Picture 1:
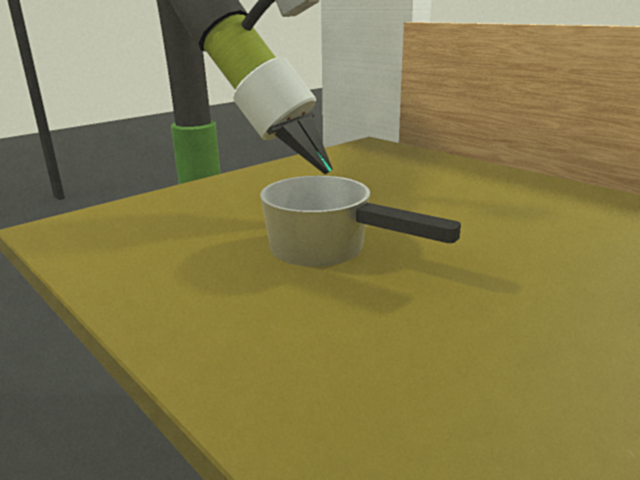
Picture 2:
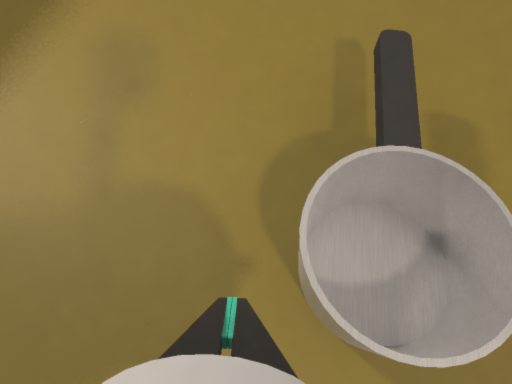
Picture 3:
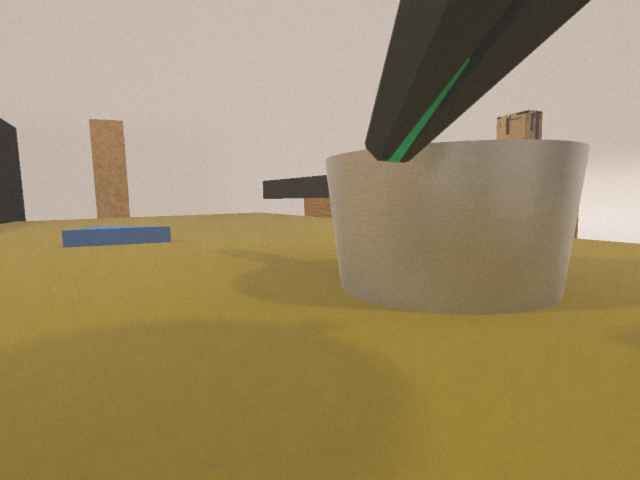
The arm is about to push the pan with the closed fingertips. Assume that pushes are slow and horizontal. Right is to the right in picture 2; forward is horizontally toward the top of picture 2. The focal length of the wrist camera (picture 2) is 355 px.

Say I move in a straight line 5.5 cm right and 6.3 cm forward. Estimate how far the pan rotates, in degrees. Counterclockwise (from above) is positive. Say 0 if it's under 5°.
-24

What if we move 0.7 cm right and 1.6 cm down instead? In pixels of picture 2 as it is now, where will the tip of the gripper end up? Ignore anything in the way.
(247, 306)

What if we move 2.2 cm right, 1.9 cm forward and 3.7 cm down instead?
(273, 278)
